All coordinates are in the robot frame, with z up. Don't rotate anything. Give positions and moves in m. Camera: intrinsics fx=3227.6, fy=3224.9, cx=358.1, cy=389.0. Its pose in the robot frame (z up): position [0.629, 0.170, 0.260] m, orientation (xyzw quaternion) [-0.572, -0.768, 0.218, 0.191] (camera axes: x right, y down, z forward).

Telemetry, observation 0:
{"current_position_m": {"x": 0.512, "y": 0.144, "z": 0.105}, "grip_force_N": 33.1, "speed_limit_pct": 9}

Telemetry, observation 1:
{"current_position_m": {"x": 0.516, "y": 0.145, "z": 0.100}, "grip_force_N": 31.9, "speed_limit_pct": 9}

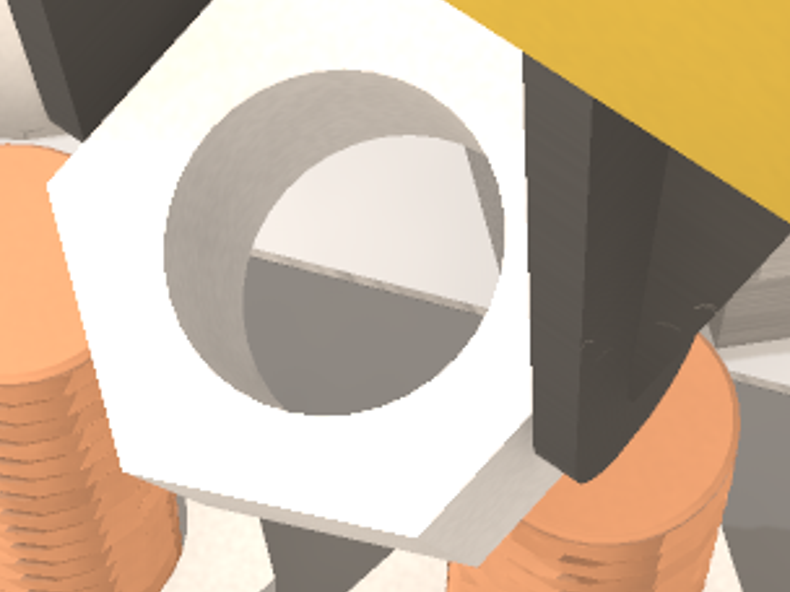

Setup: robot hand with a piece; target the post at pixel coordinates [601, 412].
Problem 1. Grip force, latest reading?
31.9 N

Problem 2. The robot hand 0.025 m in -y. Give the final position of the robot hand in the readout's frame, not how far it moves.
{"x": 0.516, "y": 0.120, "z": 0.100}

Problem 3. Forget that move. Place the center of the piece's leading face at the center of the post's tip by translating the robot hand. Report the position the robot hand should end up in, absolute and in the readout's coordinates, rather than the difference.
{"x": 0.511, "y": 0.159, "z": 0.085}
